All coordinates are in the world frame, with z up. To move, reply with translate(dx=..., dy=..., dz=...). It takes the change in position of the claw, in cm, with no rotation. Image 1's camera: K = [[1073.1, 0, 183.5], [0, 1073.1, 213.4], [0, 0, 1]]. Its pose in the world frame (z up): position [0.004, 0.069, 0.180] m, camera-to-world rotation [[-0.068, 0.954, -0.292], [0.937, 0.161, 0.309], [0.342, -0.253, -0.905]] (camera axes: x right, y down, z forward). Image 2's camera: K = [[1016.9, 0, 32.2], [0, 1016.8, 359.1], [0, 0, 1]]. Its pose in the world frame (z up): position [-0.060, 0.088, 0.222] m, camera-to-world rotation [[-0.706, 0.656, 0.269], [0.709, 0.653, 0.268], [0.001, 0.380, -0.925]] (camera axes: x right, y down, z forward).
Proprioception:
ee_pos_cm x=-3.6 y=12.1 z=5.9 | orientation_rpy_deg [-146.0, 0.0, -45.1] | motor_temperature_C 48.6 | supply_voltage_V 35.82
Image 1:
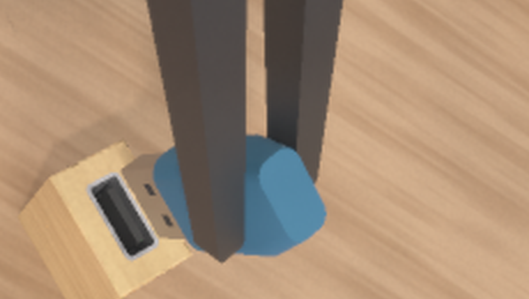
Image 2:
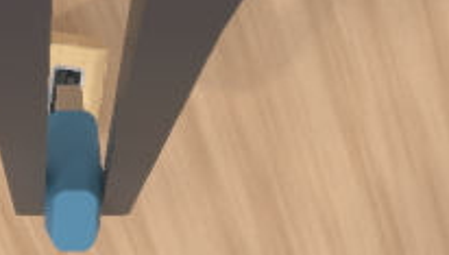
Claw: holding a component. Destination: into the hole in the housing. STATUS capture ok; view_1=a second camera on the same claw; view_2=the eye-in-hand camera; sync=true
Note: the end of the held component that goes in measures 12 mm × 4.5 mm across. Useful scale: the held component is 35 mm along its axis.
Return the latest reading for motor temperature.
48.6 C

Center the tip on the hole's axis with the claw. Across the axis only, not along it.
translate(dx=0.0, dy=-0.1, dz=0.0)

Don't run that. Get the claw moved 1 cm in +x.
translate(dx=1.0, dy=0.0, dz=0.0)
